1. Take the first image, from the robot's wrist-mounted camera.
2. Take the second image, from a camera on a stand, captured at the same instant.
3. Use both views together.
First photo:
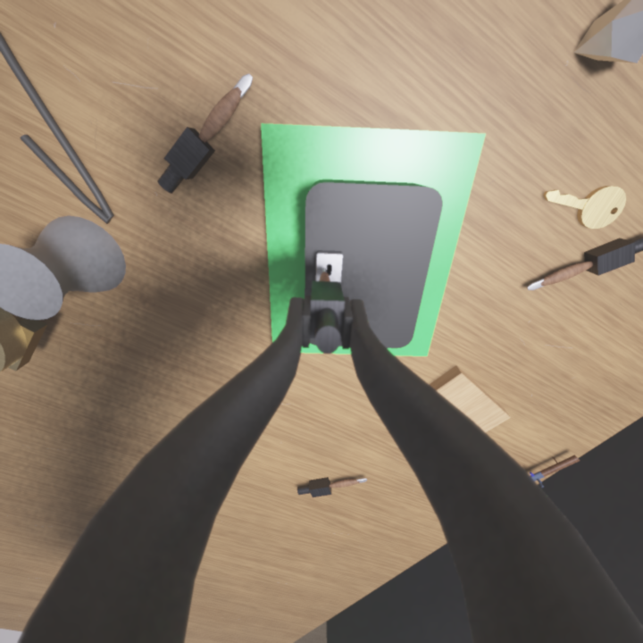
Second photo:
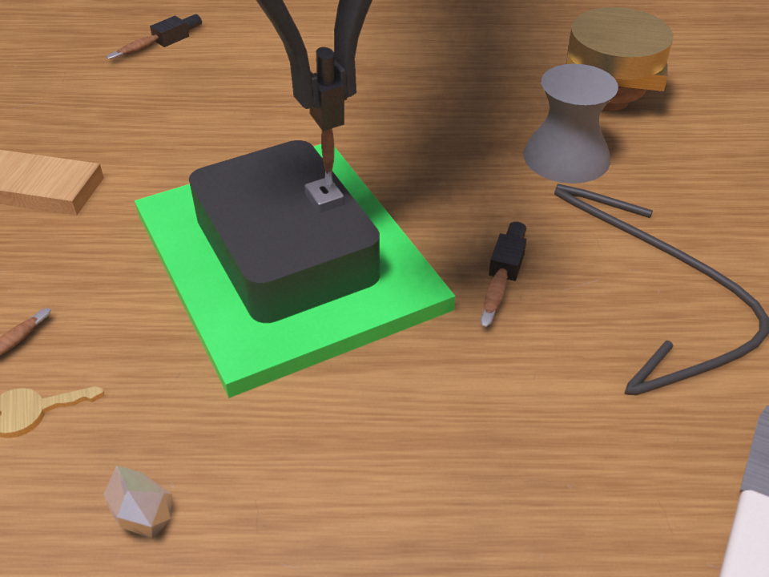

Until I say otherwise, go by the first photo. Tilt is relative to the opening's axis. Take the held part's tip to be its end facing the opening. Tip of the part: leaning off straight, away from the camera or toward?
Away
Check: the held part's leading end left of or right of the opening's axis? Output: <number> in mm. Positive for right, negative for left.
-2.7
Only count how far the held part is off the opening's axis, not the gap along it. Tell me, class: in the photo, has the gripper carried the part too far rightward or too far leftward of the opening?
It has carried it too far leftward.
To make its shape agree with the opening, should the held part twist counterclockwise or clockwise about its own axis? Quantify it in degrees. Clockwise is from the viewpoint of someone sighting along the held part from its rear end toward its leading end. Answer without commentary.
0 degrees
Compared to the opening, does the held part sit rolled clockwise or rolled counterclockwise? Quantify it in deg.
0 degrees
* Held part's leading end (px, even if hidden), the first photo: (323, 271)
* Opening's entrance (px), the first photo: (329, 269)
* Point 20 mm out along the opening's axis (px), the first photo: (330, 284)
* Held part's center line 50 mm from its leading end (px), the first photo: (326, 309)
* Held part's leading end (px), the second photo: (328, 184)
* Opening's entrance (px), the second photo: (324, 189)
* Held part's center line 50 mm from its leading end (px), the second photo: (326, 97)
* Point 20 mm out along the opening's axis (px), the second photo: (321, 155)
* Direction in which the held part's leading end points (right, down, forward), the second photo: [-0.02, 0.66, 0.75]
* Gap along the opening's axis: 2.1 mm
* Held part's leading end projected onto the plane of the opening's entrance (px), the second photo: (329, 188)
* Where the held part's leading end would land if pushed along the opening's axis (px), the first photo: (323, 269)
